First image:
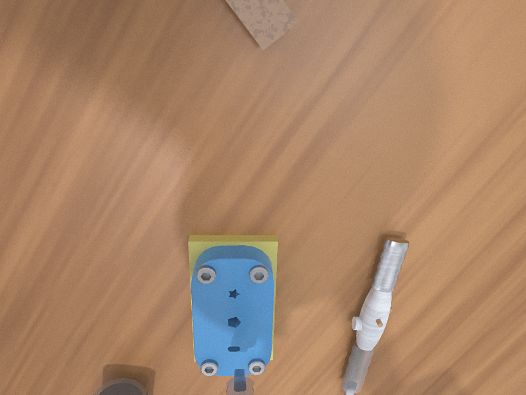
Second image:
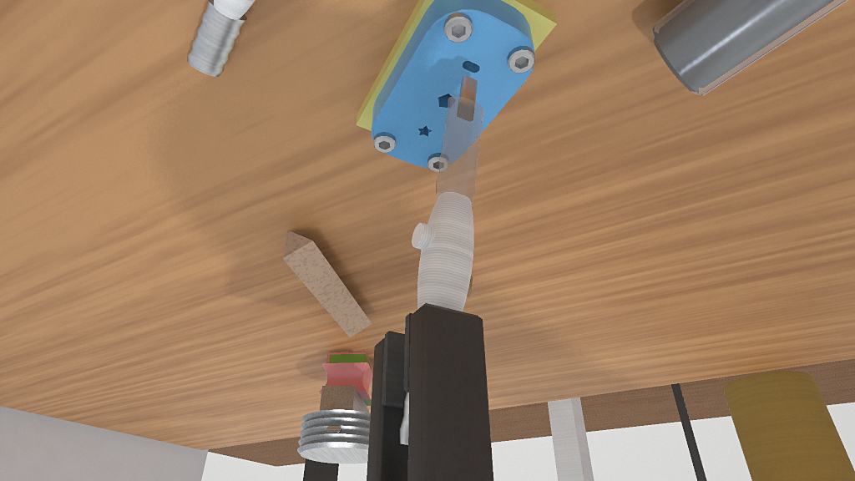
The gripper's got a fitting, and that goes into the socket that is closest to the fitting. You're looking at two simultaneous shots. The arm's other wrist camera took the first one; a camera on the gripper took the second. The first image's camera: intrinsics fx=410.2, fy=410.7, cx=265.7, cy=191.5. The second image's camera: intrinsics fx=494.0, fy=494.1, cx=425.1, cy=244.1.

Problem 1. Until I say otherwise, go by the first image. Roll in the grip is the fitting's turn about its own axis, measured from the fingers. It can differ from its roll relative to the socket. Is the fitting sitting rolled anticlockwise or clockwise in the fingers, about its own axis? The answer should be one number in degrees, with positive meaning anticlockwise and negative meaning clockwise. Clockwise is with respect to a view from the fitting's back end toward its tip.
0

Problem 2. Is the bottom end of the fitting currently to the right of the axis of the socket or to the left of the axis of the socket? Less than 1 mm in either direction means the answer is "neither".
right

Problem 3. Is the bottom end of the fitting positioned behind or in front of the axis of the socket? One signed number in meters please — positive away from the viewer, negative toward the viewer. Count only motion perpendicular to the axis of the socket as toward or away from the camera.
0.002

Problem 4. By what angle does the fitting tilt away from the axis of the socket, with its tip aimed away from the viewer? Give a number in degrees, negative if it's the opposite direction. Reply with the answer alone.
15

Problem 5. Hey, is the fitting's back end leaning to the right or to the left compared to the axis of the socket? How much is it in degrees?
1° right
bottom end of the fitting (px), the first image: [239, 371]
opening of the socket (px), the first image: [234, 348]
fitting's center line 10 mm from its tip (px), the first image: [240, 388]
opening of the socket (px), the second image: [471, 66]
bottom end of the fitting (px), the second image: [469, 80]
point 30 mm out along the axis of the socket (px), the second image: [477, 156]
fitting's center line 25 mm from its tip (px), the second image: [457, 174]
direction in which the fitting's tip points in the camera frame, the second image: [0.14, -0.93, 0.35]
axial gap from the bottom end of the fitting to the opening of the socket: 0.009 m
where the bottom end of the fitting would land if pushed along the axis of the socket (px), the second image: [468, 56]
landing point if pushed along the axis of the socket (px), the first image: [239, 353]
